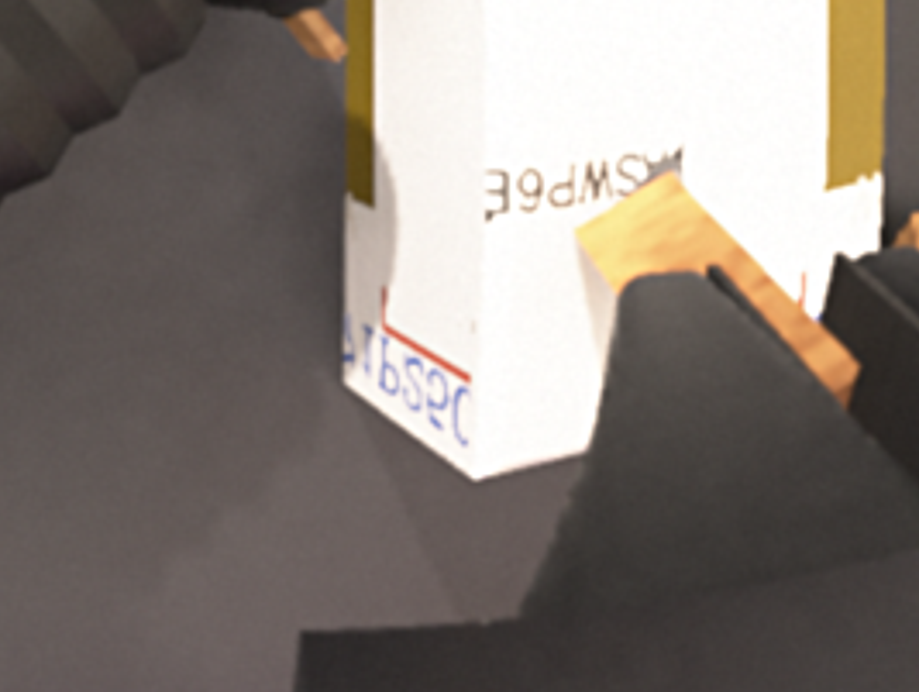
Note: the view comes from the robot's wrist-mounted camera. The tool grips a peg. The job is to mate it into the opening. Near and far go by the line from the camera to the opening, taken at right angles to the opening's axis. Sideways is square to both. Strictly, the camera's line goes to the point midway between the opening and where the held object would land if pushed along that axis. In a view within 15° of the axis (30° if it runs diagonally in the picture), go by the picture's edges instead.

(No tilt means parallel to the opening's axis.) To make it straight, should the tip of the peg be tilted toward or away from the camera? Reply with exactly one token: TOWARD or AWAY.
TOWARD
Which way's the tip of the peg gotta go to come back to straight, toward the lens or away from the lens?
Toward
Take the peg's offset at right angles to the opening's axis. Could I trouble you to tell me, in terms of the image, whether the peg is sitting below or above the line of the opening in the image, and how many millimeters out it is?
Below, 1.6 mm
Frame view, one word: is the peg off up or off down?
down
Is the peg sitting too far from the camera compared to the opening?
No
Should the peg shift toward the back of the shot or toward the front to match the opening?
Toward the back
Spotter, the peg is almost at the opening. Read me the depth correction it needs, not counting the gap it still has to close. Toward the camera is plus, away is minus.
-3.0 mm
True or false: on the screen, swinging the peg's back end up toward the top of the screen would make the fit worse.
False
